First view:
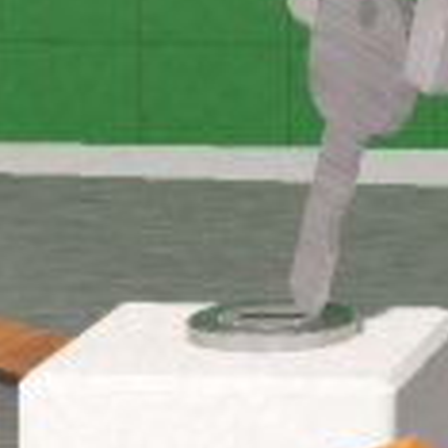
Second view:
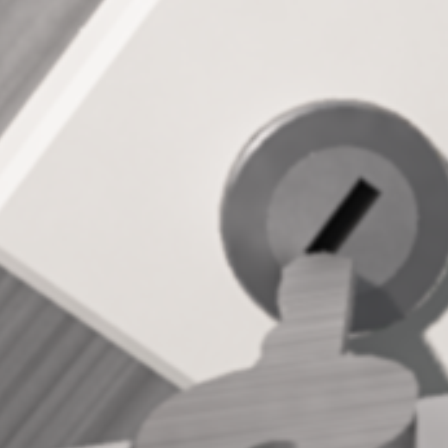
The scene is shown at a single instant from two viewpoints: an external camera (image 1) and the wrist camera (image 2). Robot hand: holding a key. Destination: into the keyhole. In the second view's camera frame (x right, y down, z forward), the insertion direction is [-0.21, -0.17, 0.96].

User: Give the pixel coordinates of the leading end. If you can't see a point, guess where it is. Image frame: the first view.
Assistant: (307, 312)
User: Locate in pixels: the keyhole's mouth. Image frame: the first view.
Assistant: (271, 315)
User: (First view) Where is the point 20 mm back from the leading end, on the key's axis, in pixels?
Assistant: (339, 170)
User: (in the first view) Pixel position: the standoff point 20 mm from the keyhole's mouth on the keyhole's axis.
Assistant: (271, 166)
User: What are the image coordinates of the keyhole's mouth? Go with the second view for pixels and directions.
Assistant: (342, 221)
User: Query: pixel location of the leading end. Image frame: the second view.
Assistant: (313, 263)
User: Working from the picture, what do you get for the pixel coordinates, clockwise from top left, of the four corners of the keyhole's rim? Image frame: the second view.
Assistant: (360, 175), (382, 192), (325, 267), (303, 251)
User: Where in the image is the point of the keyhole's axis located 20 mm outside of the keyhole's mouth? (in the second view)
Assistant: (383, 268)
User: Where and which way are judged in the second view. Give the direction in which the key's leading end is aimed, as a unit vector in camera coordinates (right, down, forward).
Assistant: [0.00, -0.30, 0.95]
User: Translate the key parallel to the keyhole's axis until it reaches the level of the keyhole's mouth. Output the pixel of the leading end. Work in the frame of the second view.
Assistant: (312, 262)
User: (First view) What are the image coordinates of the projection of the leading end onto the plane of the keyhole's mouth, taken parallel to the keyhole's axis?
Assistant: (307, 316)
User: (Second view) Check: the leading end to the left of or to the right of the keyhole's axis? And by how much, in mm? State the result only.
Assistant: left, 2.8 mm
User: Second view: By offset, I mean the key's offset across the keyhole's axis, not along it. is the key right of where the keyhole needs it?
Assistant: no
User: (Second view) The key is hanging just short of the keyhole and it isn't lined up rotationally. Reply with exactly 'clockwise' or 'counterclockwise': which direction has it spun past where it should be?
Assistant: clockwise
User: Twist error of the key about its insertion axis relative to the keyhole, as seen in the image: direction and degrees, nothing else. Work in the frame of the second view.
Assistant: clockwise 42°
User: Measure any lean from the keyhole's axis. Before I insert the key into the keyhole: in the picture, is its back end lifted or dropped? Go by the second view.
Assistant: Dropped
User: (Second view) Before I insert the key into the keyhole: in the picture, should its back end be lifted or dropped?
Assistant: Lifted
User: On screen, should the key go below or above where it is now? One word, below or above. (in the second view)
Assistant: above
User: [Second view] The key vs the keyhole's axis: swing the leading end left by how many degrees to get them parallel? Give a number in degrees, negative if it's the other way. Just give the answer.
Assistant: 12
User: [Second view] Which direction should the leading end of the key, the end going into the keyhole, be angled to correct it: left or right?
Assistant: left
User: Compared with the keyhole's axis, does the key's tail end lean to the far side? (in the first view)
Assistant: no
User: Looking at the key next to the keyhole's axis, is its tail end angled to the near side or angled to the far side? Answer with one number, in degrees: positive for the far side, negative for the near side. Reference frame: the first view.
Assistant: -8
